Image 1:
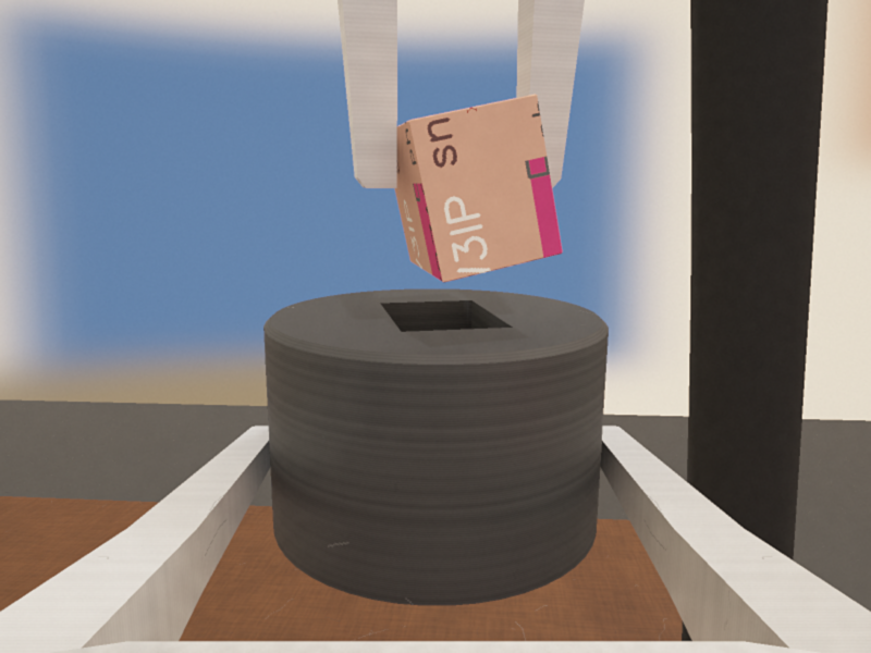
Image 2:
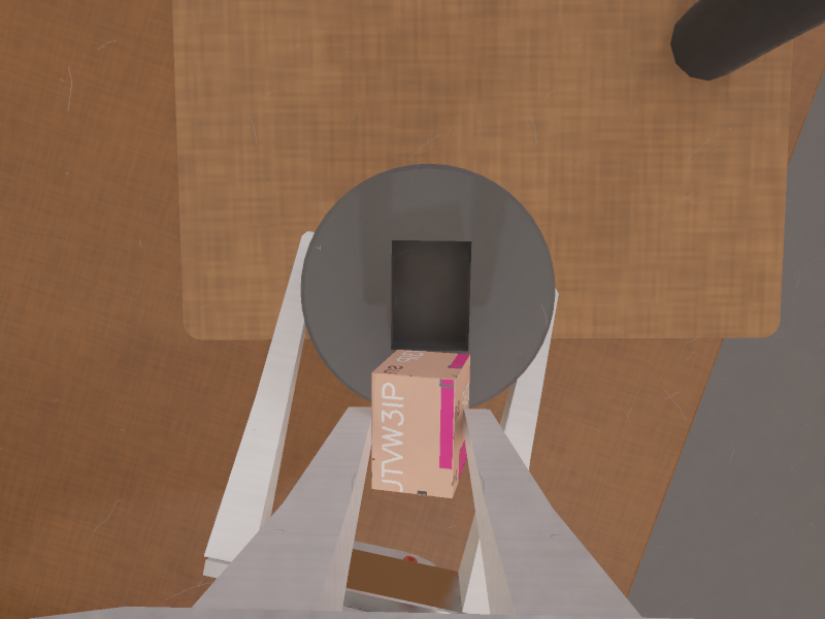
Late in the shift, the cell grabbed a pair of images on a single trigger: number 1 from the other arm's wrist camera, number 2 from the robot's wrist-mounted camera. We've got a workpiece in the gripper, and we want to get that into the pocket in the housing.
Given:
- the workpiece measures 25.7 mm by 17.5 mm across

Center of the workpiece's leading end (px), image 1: [478, 258]
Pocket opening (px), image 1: [440, 314]
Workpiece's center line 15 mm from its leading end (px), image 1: [460, 161]
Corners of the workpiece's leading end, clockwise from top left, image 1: [410, 262], [506, 239], [562, 253], [443, 283]
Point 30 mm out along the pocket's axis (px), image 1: [441, 154]
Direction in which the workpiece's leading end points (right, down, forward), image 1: [0.20, 0.95, 0.24]
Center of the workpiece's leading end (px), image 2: [432, 404]
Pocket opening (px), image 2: [430, 296]
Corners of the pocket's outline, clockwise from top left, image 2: [391, 240], [471, 241], [468, 351], [390, 349]
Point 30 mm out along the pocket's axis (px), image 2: [432, 319]
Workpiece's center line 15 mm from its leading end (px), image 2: [418, 425]
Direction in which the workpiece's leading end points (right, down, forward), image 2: [0.23, -0.16, 0.96]
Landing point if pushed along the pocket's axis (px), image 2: [431, 387]
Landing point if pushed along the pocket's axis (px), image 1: [477, 342]
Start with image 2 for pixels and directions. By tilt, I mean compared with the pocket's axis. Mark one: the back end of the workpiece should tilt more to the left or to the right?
right
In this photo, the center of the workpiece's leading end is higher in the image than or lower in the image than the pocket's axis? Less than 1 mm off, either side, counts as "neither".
Lower
